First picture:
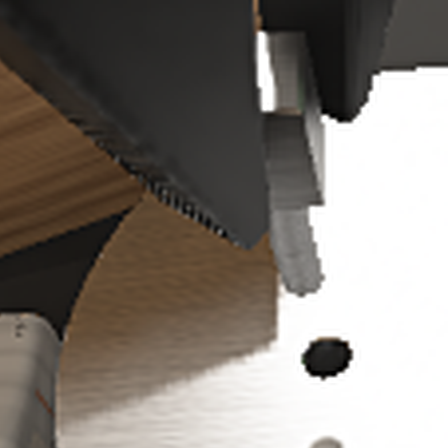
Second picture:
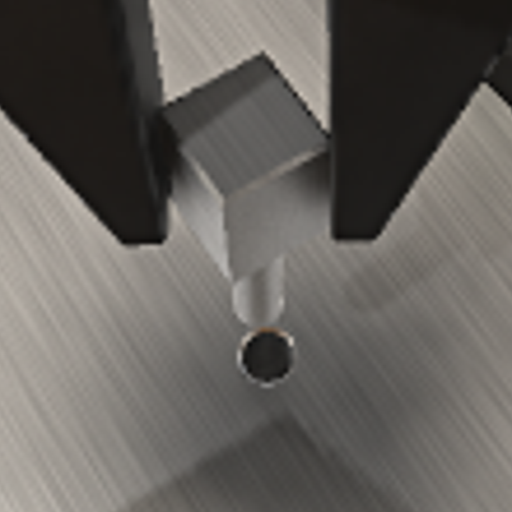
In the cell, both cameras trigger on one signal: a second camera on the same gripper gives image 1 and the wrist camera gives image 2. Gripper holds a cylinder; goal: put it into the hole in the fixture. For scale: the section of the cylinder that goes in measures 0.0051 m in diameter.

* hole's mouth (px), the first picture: [327, 356]
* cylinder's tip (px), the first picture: [303, 279]
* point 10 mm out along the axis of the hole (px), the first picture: [311, 313]
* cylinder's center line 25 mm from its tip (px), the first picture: [268, 149]
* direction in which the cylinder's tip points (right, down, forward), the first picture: [0.13, 0.65, 0.75]
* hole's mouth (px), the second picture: [267, 355]
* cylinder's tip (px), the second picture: [258, 304]
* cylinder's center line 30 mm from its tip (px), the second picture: [246, 165]
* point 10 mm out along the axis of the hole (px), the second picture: [263, 329]
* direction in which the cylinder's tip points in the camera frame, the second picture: [-0.01, 0.50, 0.87]
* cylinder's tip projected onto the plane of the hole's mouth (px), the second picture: [265, 351]
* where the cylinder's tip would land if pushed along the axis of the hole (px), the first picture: [331, 356]
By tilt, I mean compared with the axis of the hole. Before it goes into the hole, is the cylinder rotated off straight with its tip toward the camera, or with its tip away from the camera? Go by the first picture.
It's rotated with its tip away from the camera.
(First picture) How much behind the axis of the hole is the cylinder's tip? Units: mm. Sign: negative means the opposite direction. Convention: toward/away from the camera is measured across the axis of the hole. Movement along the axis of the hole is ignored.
-0.3
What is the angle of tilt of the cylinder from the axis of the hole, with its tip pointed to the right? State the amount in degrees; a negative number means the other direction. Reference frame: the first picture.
-2
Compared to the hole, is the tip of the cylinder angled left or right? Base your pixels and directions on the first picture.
Left.
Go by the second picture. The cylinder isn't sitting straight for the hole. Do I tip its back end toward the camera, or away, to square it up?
Toward
